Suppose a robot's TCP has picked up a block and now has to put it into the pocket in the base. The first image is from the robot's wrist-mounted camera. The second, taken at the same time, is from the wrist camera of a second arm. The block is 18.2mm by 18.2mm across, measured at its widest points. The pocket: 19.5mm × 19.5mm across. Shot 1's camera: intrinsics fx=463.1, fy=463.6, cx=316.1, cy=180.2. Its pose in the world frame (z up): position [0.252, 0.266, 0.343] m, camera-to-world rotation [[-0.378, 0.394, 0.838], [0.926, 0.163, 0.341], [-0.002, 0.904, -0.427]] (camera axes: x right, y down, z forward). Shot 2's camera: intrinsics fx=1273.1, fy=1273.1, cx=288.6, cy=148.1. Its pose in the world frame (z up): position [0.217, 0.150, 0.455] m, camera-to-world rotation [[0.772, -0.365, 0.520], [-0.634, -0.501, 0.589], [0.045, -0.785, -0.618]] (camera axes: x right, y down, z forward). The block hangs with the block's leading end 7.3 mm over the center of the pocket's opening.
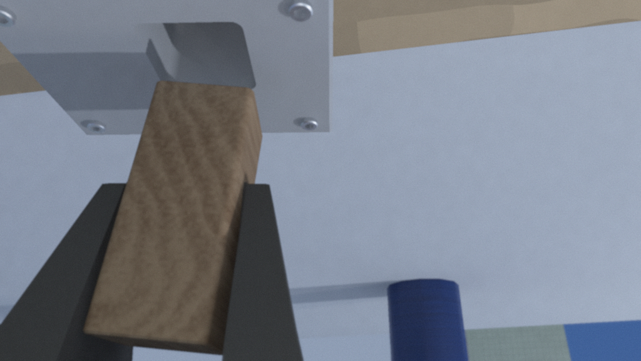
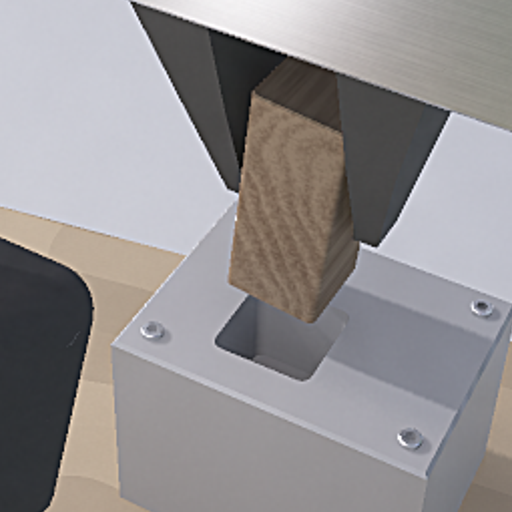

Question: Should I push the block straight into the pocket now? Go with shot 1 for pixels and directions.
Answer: Not yet. Swing the block's back end 5 degrees right, pivoting on its tip. Shift the block 3.8 mm left and 5.8 mm towards the camera. Then push it straight in.
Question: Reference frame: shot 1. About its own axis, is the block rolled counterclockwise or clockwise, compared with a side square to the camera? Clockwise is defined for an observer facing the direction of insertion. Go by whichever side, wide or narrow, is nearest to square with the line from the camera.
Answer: Counterclockwise
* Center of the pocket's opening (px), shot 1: (199, 59)
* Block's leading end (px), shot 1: (213, 111)
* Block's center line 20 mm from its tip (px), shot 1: (193, 203)
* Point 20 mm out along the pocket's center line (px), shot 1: (187, 150)
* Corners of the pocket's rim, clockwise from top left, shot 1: (130, 23), (241, 21), (257, 89), (166, 90)
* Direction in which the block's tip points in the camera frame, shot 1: [0.09, -0.90, 0.43]
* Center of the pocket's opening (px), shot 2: (282, 329)
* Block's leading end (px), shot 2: (292, 274)
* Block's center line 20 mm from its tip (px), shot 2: (306, 196)
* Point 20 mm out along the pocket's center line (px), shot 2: (287, 249)
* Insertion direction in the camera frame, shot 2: [-0.05, 0.78, 0.62]
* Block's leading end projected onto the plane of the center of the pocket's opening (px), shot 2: (290, 302)
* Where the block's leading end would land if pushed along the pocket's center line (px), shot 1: (217, 81)
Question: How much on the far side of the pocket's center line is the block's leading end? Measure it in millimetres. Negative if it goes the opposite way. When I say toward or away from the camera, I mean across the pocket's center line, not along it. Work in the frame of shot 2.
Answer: +6.9
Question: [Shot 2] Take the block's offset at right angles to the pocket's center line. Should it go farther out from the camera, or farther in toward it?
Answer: Farther in toward the camera, 6.9 mm.
